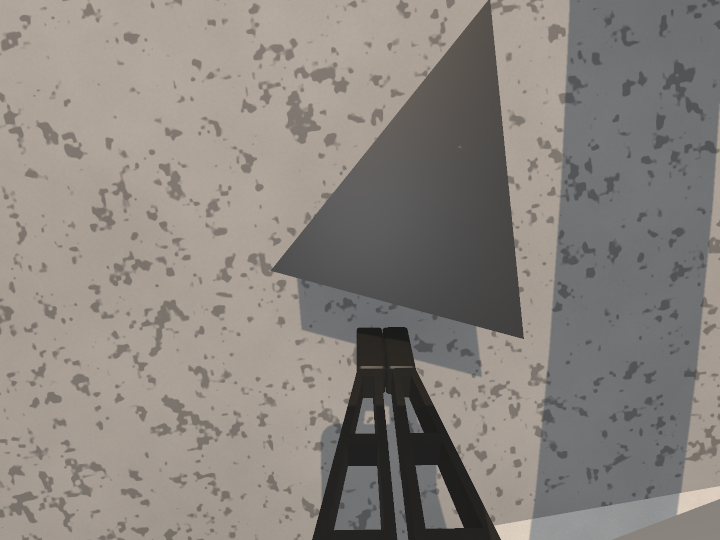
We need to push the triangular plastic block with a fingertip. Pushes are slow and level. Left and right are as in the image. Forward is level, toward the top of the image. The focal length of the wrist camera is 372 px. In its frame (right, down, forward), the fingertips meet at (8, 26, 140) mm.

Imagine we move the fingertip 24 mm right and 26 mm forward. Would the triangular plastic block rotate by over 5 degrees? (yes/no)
yes
